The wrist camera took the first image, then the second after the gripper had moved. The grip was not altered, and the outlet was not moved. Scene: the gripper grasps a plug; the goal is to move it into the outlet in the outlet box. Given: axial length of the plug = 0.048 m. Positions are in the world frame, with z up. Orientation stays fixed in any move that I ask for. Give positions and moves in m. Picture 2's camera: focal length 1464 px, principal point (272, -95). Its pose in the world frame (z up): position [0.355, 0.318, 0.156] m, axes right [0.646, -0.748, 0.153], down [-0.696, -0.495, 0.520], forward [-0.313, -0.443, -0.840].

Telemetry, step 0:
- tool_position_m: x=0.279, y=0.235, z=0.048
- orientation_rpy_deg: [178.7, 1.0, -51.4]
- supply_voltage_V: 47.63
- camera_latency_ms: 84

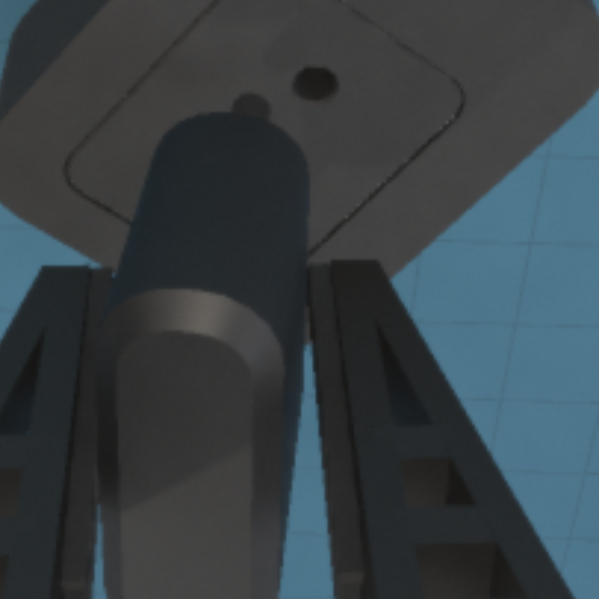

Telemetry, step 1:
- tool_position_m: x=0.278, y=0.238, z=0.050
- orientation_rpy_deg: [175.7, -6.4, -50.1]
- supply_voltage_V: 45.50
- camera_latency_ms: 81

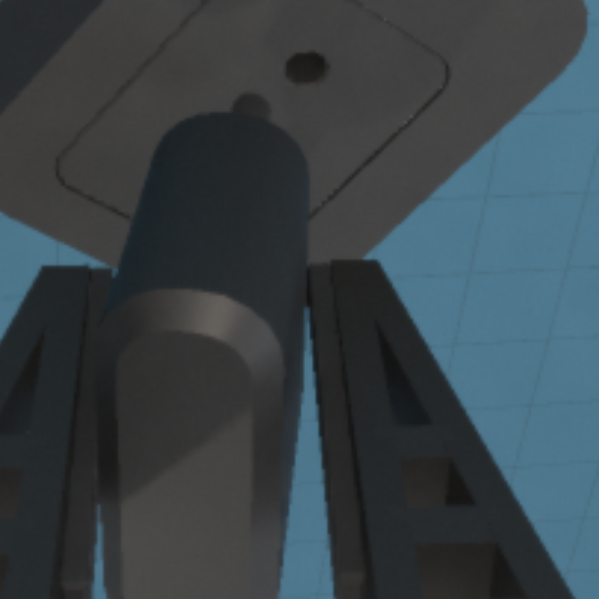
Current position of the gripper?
x=0.278, y=0.238, z=0.050
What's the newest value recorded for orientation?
[175.7, -6.4, -50.1]
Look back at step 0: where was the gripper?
x=0.279, y=0.235, z=0.048
